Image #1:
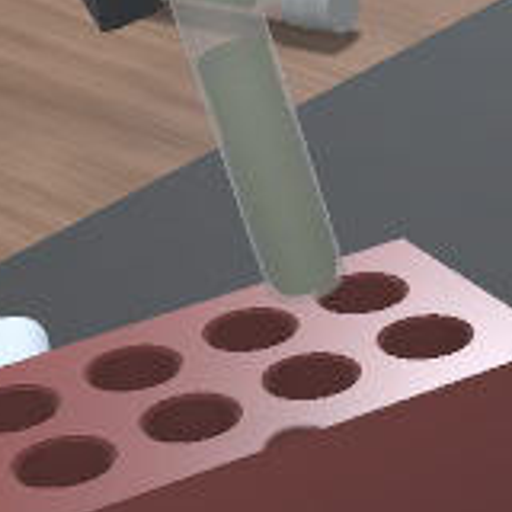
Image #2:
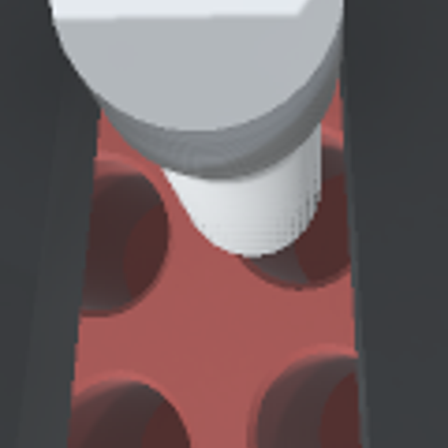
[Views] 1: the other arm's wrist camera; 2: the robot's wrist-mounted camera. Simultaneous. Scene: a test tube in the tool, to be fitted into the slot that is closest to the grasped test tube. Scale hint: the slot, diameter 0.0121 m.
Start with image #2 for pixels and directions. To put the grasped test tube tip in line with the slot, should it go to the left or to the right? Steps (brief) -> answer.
Tip at (251, 184), slot at (299, 204)
Gap along the axis ≈ 13.2 mm
Pushed straight in, it lands at (287, 205)
Its miss has a component of 11.6 px to the left
Scale that way ≈ 11.94 px/mm
Offset = 11.6 / 11.94 = 1.0 mm
Answer: Right
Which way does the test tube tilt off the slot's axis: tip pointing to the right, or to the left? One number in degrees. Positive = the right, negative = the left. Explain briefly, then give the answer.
Tip at (251, 184)
50 mm back along its center line: (211, 37)
If it were straight, that would be at (20, 50)
The difference has a component of 186.2 px to the right
At about 19.68 px/mm, that's 186.2 / 19.68 = 9.5 mm
Its back end leans asin(9.5 / 50) = 11° that way, so its tip points to the left
Answer: -11
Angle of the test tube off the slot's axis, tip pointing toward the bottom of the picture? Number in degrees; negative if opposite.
0
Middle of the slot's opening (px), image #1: (311, 375)
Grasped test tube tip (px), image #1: (307, 284)
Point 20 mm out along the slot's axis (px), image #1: (295, 238)
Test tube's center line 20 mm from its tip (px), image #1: (264, 151)
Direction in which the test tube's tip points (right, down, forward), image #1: [0.20, 0.84, 0.51]
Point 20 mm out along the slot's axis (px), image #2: (243, 170)
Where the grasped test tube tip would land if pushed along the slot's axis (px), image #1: (317, 373)
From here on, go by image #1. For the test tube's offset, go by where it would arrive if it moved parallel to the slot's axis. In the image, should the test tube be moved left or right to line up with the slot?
Left
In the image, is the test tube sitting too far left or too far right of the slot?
Right
